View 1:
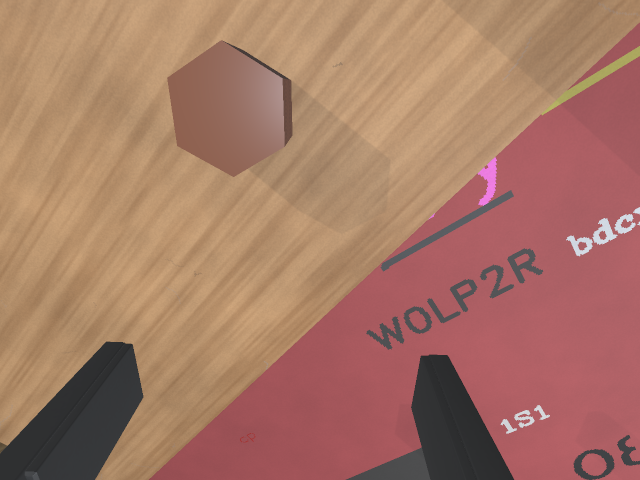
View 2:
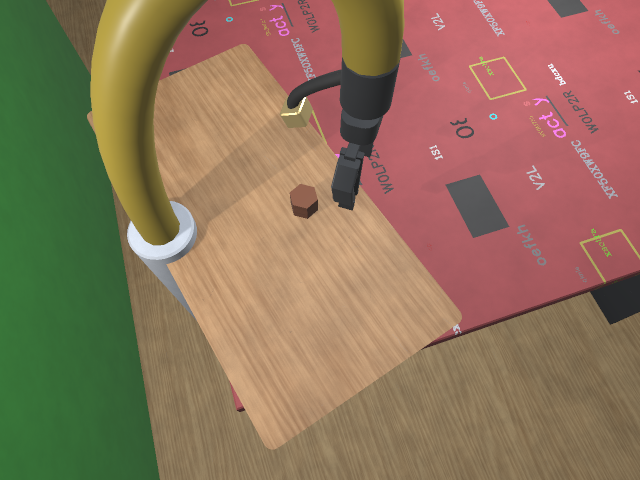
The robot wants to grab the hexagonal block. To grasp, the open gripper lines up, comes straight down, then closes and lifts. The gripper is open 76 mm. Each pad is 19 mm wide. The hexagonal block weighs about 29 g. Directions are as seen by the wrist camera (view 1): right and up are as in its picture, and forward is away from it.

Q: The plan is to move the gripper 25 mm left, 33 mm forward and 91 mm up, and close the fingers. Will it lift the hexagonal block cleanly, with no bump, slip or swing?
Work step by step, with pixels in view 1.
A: Open fingertips: (116, 88) and (323, 97)
Their height above the table: 7 mm
Way in: clear.
The fingers overlap it by 23 mm from their tips.
Width at the pads: 34 mm
Once gripped, the pads press on it head-on.
Weight: about 29 g
Center of mass: (238, 110), 6 mm horizontally from the middle of where it's gripped
The pads can hold that.
Answer: Yes.

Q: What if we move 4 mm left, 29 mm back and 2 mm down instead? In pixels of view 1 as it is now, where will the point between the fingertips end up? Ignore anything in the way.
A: (237, 444)

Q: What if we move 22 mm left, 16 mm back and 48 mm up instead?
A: (175, 196)
